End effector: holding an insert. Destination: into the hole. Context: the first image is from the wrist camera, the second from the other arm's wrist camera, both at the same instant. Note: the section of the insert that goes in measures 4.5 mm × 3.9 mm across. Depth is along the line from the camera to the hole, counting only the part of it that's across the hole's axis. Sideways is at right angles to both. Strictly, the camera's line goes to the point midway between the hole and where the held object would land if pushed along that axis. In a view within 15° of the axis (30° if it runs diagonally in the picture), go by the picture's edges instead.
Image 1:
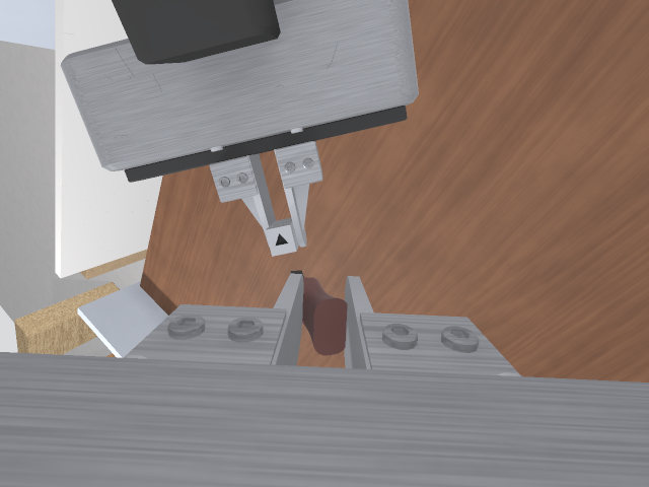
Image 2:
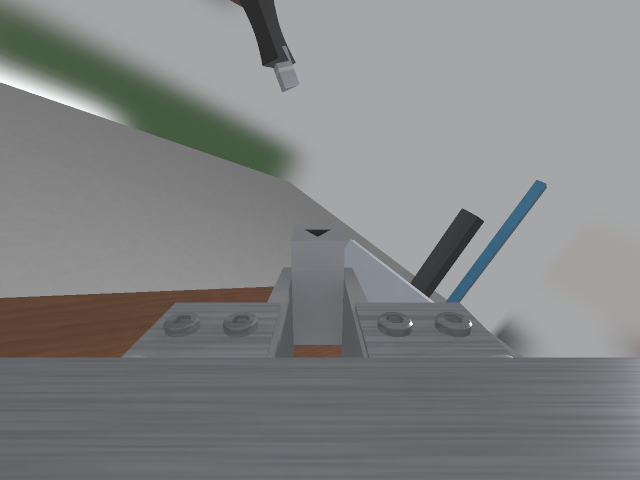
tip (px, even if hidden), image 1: [292, 284]
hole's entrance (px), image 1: [280, 240]
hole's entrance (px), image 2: [317, 231]
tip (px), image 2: [289, 88]
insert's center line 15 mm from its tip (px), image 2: [262, 14]
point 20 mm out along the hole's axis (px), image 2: [317, 137]
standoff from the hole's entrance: 30.3 mm
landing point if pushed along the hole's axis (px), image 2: [292, 219]
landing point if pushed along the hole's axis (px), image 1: [300, 260]
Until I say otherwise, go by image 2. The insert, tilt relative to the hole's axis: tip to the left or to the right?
right
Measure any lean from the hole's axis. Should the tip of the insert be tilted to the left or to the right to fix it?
The tip should be tilted to the left.
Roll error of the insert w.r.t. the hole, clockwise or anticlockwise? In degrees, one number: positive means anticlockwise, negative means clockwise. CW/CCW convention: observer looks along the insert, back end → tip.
-14.3
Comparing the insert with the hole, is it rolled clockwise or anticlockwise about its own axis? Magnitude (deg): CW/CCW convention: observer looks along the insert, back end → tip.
clockwise, 14.3°
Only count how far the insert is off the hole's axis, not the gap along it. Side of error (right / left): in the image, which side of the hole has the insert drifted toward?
Left
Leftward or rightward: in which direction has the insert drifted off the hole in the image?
Leftward
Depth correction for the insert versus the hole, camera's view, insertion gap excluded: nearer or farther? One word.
nearer
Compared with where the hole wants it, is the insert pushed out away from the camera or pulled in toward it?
Pushed out
